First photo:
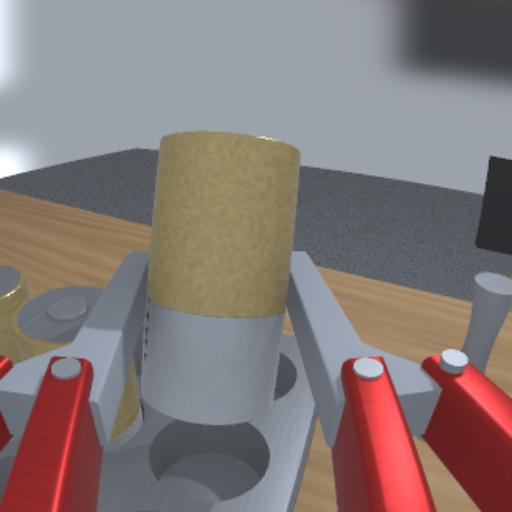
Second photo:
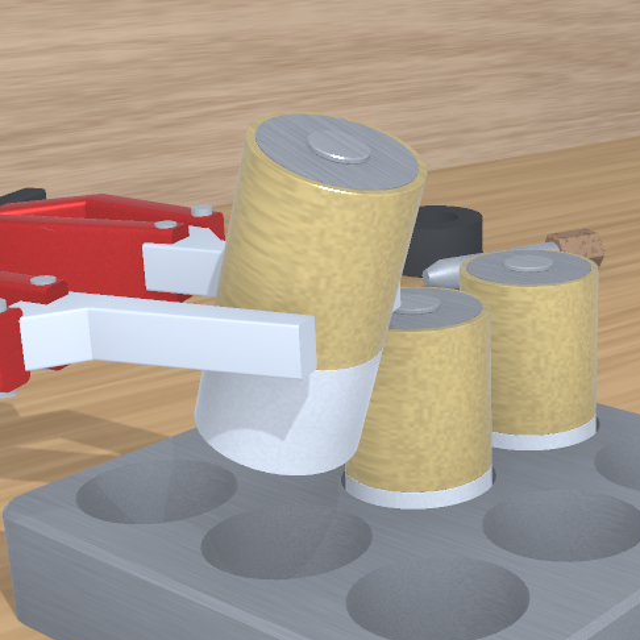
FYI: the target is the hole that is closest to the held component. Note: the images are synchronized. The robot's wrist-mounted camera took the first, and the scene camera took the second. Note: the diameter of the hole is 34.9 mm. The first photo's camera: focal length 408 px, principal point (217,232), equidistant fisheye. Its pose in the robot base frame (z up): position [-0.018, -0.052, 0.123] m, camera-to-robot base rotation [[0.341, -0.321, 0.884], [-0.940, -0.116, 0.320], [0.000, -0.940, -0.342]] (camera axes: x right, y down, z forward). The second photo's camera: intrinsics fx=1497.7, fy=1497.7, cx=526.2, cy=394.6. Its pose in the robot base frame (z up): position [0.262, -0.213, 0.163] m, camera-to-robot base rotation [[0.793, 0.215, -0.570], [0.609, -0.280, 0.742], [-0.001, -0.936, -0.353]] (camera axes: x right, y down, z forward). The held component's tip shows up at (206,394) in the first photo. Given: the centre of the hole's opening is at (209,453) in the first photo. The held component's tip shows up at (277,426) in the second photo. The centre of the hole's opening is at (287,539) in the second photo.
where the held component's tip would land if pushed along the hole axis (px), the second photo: (284,538)
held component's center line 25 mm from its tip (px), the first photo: (216,298)
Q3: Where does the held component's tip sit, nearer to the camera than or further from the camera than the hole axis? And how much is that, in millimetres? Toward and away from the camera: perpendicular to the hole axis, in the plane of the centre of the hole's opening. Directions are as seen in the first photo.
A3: 0.7 mm nearer
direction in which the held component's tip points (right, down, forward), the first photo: [-0.09, 0.99, 0.04]
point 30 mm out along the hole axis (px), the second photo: (278,403)
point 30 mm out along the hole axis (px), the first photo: (207,377)
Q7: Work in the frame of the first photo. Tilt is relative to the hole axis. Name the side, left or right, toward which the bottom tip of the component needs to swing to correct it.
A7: right
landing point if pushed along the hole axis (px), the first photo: (208,455)
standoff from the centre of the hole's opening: 24.8 mm
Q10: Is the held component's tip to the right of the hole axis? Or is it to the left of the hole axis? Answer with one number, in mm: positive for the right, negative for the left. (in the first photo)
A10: -0.3
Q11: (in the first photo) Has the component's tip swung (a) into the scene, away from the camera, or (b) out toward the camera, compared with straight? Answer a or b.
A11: b
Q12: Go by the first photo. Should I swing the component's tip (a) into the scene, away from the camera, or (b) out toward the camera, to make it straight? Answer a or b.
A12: a
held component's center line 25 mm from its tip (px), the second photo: (300,320)
